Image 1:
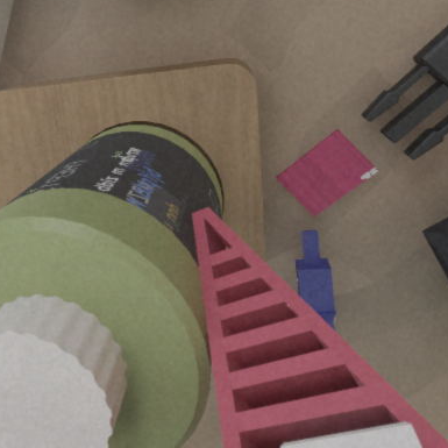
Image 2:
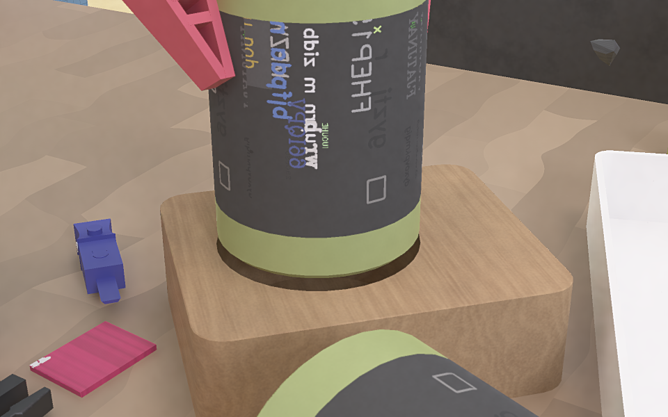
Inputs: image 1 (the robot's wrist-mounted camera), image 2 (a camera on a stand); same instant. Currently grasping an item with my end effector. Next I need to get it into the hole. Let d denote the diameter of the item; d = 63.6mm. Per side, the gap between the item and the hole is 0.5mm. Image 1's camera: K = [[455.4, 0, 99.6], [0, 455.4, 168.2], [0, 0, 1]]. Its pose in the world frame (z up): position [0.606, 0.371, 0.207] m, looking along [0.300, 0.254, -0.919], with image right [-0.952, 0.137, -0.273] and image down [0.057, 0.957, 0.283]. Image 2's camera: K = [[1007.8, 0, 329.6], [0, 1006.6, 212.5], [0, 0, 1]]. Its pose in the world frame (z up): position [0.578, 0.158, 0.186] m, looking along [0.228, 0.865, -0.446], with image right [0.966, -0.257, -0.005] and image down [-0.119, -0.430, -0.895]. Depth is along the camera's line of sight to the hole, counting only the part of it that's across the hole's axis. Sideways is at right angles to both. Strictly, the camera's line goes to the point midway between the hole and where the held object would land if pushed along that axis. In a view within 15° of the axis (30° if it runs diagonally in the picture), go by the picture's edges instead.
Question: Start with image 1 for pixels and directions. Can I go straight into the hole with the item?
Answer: Yes. It's lined up and straight, so push it straight in.
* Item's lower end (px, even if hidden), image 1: (140, 201)
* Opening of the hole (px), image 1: (141, 199)
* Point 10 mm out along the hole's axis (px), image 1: (137, 208)
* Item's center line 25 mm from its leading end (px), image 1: (126, 227)
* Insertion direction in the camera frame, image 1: [0.27, -0.28, 0.92]
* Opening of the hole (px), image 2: (318, 238)
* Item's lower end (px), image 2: (318, 230)
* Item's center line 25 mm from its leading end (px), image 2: (317, 158)
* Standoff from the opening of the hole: 2.9 mm
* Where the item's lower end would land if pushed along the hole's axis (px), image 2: (318, 238)
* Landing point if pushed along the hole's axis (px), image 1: (141, 199)
